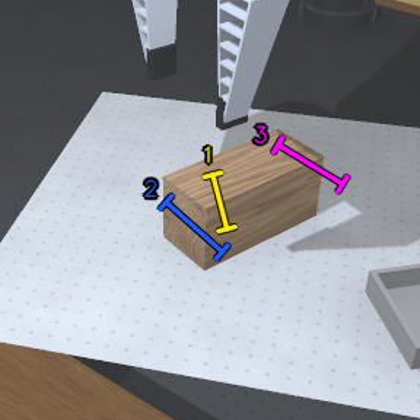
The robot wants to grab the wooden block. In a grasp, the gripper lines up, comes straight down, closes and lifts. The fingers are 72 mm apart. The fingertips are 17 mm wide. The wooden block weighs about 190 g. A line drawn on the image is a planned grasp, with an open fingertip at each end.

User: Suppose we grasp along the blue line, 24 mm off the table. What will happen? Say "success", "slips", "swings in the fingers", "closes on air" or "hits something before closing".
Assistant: success
